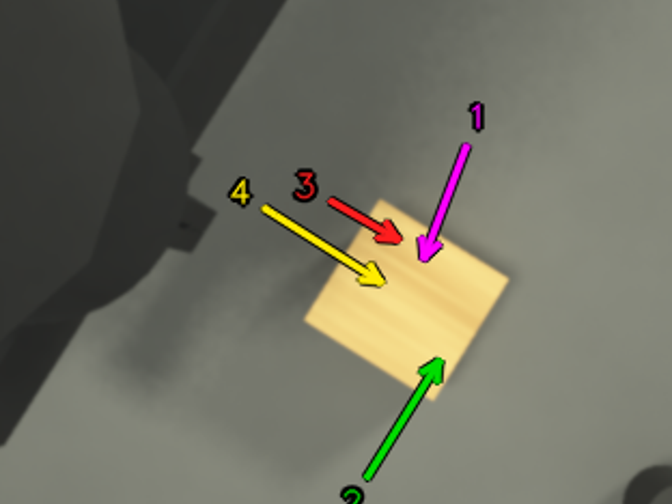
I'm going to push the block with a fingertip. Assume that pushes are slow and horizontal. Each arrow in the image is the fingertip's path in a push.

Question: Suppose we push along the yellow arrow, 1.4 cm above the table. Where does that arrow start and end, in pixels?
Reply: From (265, 208) to (380, 281)

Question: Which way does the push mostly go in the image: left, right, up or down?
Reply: right

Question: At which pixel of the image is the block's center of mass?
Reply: (409, 300)

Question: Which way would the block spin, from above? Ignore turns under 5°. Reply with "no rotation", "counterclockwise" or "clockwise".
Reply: no rotation
